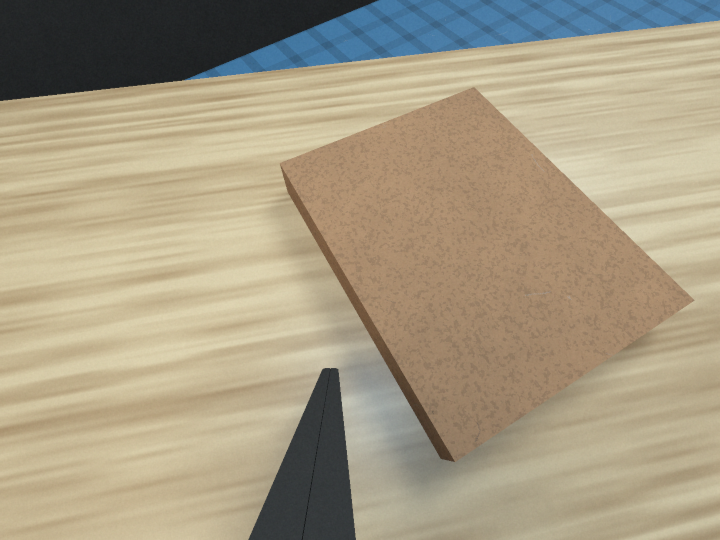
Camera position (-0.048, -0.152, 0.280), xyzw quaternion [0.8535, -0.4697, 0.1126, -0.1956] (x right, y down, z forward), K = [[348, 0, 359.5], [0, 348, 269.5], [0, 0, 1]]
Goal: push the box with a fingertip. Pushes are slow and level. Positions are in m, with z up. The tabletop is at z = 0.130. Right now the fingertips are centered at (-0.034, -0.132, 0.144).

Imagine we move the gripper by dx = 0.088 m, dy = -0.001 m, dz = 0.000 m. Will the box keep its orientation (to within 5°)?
No.
